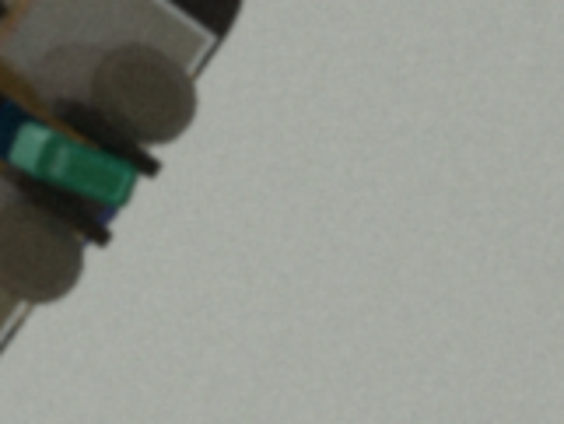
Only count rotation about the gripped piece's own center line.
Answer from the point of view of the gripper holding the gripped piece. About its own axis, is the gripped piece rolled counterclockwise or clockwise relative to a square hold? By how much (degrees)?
Clockwise, 14 deg
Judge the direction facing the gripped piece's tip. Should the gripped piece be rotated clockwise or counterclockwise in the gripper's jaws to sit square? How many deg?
Clockwise, 14 deg
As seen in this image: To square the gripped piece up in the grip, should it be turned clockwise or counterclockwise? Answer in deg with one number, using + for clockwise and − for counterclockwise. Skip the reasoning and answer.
14
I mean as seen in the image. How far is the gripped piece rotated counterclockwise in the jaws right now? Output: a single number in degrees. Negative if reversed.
14
